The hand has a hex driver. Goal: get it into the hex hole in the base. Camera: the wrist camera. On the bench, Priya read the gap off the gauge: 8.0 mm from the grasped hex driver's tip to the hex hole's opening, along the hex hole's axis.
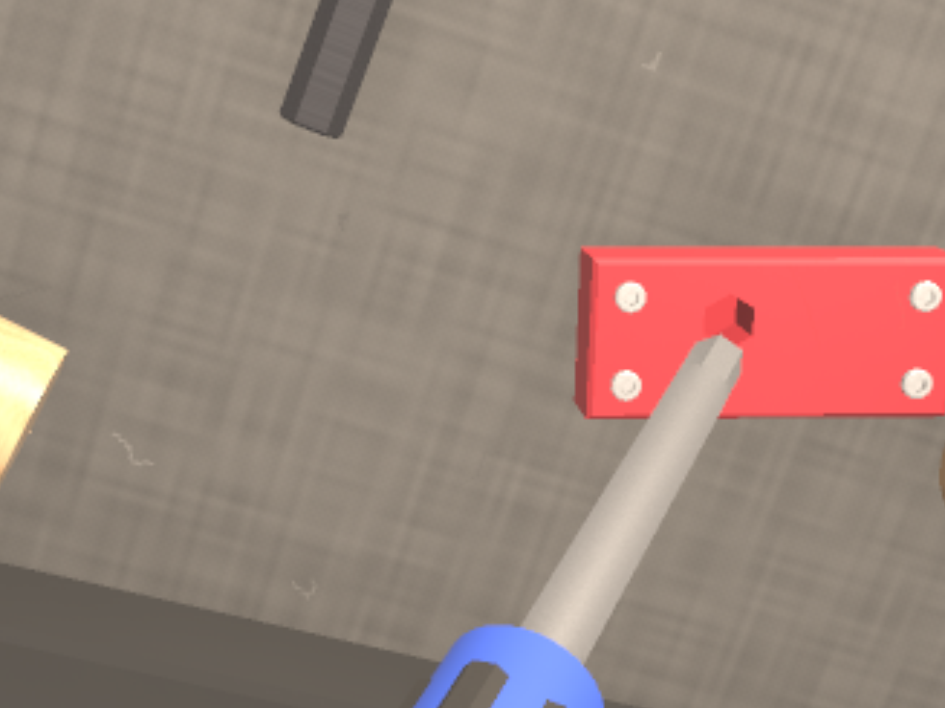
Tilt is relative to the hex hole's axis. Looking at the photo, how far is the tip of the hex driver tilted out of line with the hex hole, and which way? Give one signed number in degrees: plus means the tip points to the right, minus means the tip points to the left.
28°
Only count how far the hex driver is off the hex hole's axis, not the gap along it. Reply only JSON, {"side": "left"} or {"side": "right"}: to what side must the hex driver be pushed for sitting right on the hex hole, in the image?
{"side": "right"}
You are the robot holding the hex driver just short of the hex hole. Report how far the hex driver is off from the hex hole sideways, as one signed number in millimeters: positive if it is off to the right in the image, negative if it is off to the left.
-3.4 mm
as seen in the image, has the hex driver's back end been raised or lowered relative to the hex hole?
it's been lowered.
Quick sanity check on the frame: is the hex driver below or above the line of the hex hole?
Below
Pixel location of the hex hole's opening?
[728, 322]
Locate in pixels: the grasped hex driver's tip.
[718, 356]
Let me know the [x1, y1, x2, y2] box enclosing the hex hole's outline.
[703, 295, 754, 348]
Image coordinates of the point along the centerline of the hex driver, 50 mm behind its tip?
[606, 551]
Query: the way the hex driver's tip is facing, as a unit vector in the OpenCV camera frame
[0.43, -0.47, 0.77]
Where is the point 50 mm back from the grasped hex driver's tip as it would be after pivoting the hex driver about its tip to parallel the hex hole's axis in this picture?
[840, 462]
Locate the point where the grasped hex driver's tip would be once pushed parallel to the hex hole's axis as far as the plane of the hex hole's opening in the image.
[704, 344]
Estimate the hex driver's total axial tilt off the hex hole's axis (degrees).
33°
